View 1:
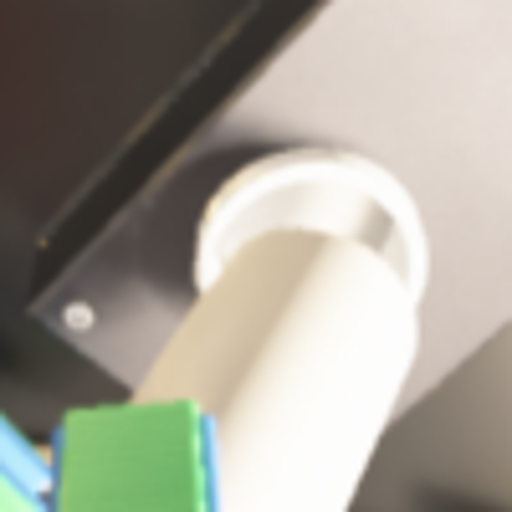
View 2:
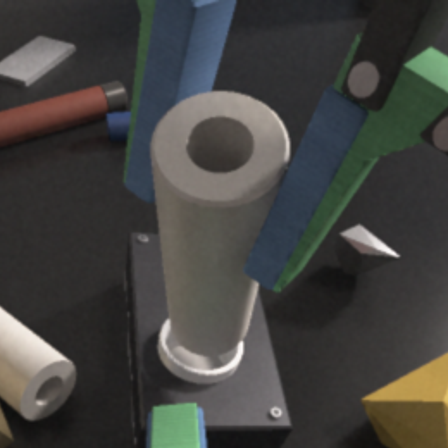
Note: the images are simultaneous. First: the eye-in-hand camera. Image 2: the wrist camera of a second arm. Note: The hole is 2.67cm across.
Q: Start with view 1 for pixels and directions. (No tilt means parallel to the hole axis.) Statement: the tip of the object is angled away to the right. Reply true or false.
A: true
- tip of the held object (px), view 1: (311, 320)
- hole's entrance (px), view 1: (310, 271)
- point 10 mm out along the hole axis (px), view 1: (316, 307)
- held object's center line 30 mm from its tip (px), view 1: (234, 459)
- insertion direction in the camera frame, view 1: [0.02, -0.56, 0.83]
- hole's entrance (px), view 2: (201, 340)
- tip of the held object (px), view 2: (209, 319)
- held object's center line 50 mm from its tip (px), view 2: (214, 229)
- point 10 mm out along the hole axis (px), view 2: (207, 321)
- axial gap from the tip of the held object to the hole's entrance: 12 mm
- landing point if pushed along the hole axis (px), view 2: (202, 342)
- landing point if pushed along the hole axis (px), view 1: (305, 277)
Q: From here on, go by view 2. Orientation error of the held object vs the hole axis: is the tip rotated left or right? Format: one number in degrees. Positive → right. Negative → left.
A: 5
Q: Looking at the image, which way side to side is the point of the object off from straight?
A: Right
